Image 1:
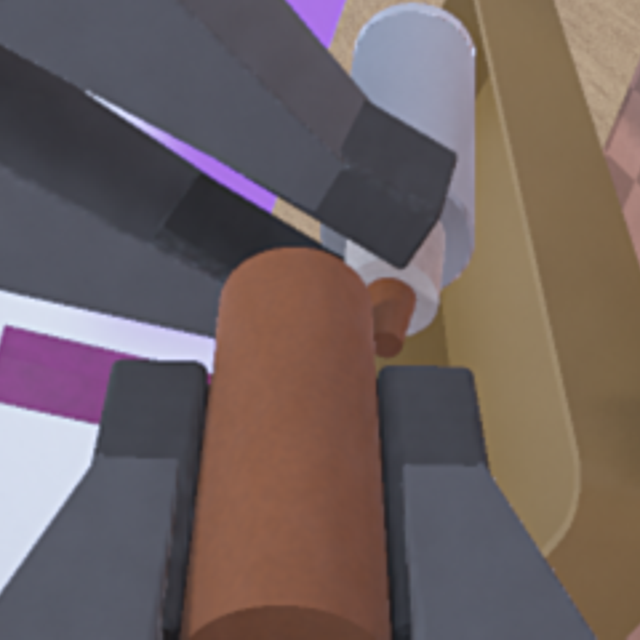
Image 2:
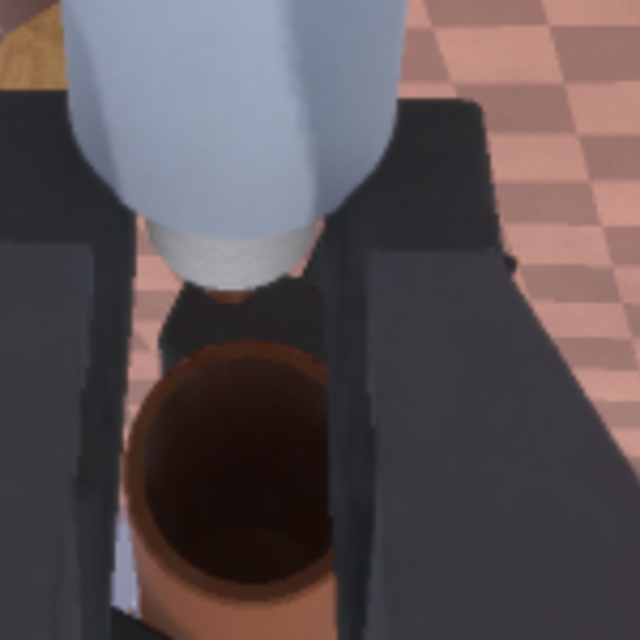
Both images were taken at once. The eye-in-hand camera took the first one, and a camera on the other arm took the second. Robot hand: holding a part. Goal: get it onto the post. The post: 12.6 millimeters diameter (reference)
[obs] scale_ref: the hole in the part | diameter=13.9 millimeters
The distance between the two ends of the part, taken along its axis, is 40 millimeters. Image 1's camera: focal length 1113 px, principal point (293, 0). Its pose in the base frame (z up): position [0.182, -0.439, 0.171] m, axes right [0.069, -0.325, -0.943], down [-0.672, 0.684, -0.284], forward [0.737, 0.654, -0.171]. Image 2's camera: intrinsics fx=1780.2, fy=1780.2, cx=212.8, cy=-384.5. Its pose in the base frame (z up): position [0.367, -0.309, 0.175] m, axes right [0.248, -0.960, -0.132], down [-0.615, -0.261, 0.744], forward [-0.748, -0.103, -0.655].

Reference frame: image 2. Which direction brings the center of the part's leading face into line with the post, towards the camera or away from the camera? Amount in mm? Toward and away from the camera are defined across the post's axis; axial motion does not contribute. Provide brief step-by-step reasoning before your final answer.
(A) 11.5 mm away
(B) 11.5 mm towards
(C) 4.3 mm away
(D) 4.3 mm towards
Image 2: leading end at (250, 465), post at (229, 277)
Image 1: leading end at (295, 306), post at (385, 345)
Let g be the gap along the axis, d the offset away from image 2's camera, and s the offset to the right in image 2
s ≈ 1.7 mm
In image 2 it looks 11.3 mm out along the axis: 0.52 g - 0.86 d + 0.01 s = 11.3
In image 1 it looks -2.8 mm out along the axis: 0.66 g + 0.29 d - 0.69 s = -2.8
Solving: g = 2.6 mm, d = -11.5 mm
Answer: A
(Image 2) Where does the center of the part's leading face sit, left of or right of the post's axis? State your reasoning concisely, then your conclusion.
Leading end at (250, 465), post at (229, 277)
Gap along the axis ≈ 2.7 mm
Pushed straight on, it lands at (251, 445)
Its miss has a component of 26.2 px right
Scale that way ≈ 15.2 px/mm
Offset = 26.2 / 15.2 = 1.7 mm
Answer: right
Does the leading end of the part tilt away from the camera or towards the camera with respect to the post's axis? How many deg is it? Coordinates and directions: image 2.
towards, 7°
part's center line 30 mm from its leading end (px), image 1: (288, 553)
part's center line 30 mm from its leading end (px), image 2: (249, 605)
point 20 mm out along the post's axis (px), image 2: (226, 423)
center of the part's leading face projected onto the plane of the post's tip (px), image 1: (299, 290)
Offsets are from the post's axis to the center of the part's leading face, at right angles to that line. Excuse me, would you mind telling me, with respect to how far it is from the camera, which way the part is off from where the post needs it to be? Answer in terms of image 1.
Too near the camera
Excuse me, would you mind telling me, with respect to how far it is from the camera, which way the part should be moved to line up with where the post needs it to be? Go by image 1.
Farther from the camera
